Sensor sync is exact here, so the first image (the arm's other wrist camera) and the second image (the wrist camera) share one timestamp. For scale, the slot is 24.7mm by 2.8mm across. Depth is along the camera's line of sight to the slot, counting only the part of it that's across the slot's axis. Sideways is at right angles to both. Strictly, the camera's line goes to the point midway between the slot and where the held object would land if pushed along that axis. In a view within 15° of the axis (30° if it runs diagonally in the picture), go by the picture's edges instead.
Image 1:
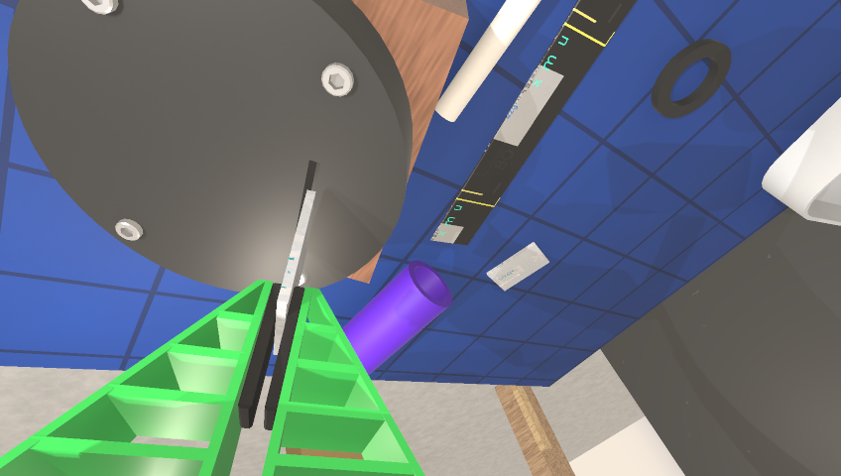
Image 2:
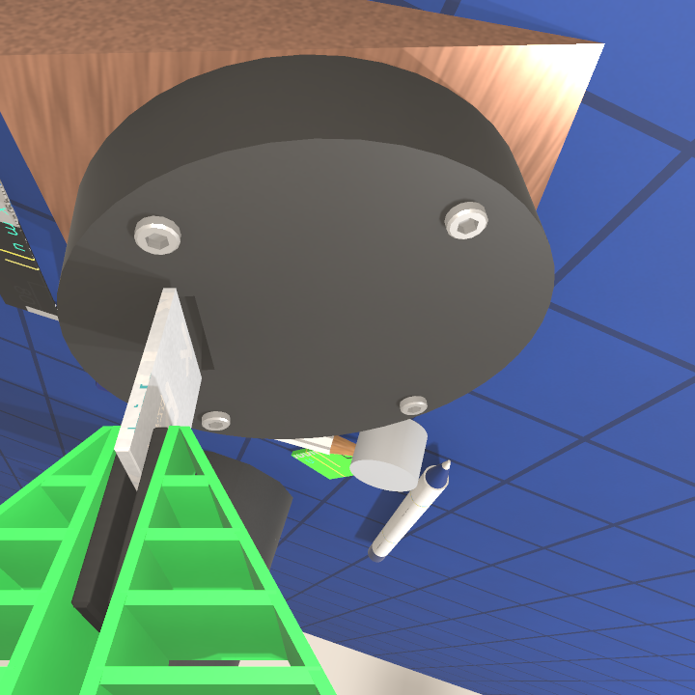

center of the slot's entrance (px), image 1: (307, 200)
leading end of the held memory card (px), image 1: (307, 222)
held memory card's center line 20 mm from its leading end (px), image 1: (291, 284)
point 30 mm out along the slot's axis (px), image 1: (266, 281)
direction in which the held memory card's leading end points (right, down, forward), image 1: [0.00, -0.74, 0.67]
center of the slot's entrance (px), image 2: (198, 336)
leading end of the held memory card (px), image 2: (184, 335)
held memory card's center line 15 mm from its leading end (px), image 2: (167, 401)
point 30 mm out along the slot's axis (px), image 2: (193, 485)
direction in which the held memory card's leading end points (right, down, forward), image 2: [0.00, -0.74, 0.67]
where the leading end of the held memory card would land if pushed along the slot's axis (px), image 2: (184, 322)
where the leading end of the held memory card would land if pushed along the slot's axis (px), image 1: (310, 215)
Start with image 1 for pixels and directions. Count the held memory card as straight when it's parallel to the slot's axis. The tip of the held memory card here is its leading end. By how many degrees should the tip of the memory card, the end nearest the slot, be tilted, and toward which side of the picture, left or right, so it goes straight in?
8° to the right
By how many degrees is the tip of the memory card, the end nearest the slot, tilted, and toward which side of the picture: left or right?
8° to the left
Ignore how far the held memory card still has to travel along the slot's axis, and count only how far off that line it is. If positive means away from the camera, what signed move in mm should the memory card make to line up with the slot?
-4.3 mm
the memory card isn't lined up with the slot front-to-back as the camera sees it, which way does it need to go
forward, toward the camera
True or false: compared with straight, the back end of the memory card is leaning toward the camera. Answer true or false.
false
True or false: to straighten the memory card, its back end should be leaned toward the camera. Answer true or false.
true
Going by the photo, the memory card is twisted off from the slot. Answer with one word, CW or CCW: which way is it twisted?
CCW
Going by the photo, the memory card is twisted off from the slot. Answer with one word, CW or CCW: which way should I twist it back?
CW
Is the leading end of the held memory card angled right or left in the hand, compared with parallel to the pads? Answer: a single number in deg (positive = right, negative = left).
0
